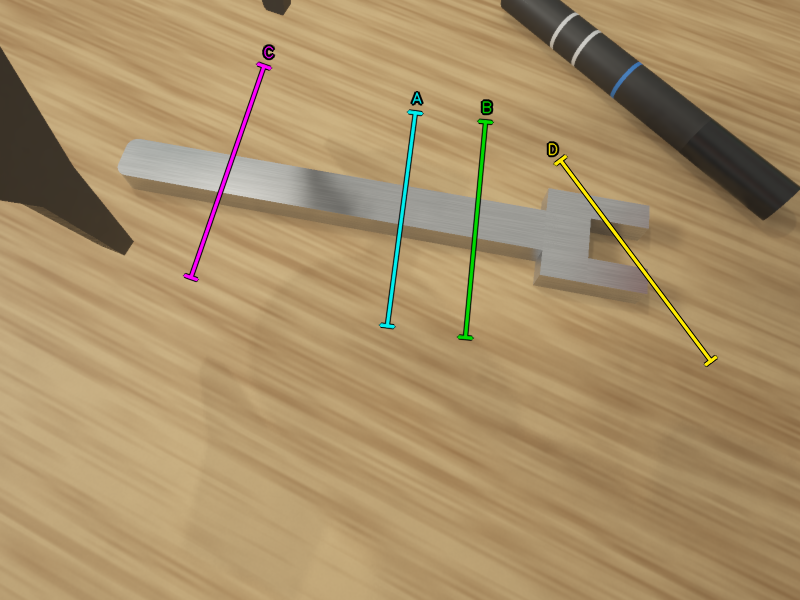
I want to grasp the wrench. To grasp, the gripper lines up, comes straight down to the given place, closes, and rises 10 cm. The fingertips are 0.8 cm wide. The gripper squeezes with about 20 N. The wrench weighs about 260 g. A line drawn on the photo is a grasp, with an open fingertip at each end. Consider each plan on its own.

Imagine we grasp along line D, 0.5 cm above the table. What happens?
It swings in the fingers, since they grip too far from its center of mass.

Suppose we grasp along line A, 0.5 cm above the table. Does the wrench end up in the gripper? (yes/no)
yes

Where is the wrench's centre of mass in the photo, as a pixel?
[404, 211]

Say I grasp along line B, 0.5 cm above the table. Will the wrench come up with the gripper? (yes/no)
yes
